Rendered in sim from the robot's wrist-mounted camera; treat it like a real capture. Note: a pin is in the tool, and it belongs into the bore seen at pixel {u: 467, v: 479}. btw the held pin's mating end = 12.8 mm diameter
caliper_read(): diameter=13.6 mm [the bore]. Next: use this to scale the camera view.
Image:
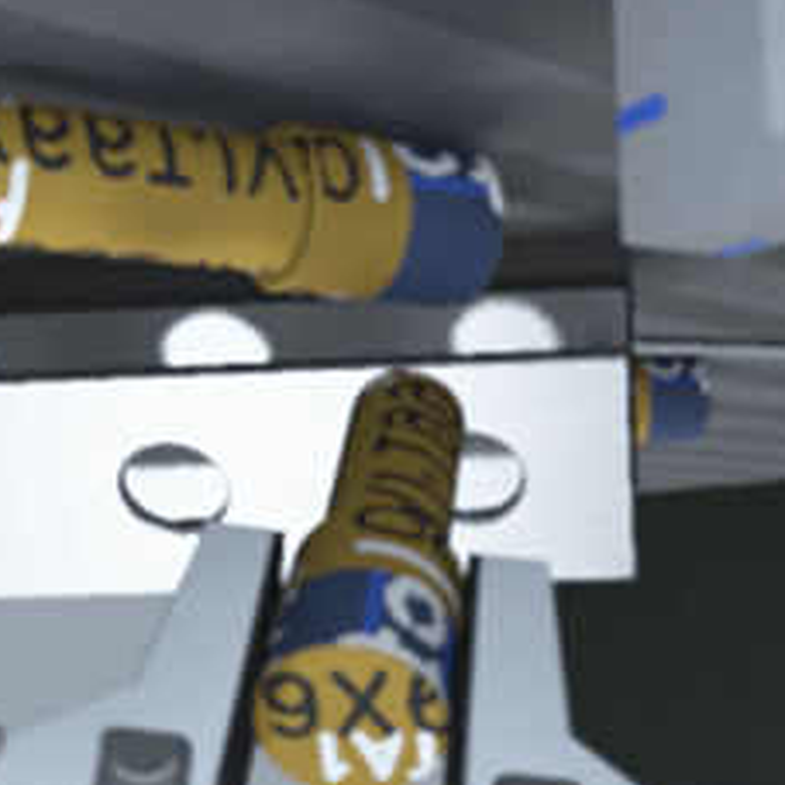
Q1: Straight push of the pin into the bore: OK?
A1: Not yet. Swing the pin's rear end 3 degrees farther from the camera, pivoting on its leading end. Move the pin 7.7 mm right and 19.5 mm farther from the camera. Then push it straight in.
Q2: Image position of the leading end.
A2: (407, 421)
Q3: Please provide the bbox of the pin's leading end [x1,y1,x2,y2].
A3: [349, 369, 466, 471]
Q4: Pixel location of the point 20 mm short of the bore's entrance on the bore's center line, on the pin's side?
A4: (458, 577)
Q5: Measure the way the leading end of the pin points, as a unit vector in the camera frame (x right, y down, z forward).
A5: [0.06, -0.53, 0.84]
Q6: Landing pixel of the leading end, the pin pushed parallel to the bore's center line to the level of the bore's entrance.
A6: (420, 335)
